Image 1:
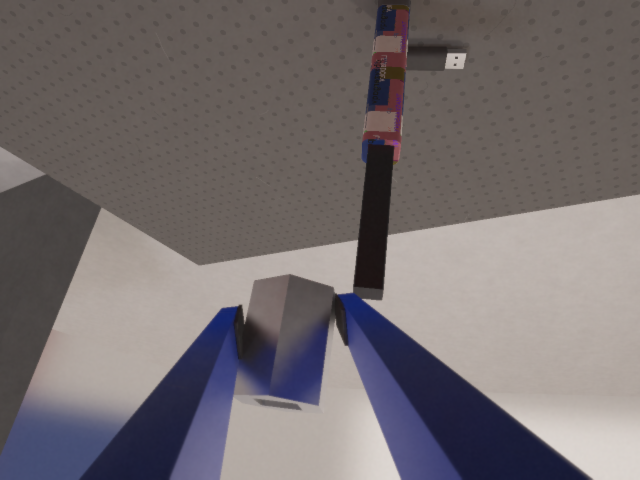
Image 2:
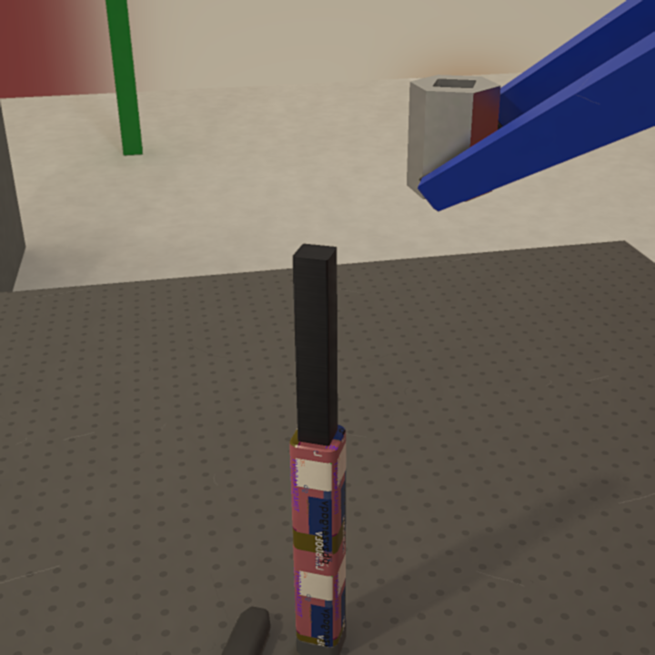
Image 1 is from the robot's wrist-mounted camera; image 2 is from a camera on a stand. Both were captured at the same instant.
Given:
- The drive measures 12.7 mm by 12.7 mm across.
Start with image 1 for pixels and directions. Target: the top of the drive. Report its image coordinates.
(367, 293)
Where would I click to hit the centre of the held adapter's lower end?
(296, 292)
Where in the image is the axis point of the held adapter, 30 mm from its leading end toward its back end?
(281, 384)
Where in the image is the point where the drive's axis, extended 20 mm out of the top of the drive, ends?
(363, 339)
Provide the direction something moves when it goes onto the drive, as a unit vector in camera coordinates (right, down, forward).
[0.13, -0.89, 0.44]
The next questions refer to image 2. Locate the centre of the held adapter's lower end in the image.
(449, 188)
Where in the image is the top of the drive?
(314, 251)
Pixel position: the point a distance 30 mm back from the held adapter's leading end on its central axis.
(453, 101)
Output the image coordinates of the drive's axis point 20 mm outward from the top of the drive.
(314, 195)
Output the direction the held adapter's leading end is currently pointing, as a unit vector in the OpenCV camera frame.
[0.01, 0.89, 0.45]
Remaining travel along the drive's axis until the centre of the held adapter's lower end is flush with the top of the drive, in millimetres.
18.6 mm
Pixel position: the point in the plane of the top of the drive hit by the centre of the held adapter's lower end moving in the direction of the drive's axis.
(446, 239)
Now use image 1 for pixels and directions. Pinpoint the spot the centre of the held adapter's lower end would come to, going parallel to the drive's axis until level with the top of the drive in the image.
(305, 242)
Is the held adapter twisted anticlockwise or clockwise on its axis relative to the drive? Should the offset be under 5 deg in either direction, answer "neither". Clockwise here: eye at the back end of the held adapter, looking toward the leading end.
neither
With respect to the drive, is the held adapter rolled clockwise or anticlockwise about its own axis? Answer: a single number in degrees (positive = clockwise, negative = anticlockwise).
-2
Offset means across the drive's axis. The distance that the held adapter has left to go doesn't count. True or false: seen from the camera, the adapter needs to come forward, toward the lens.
False
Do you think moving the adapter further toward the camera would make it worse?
Yes
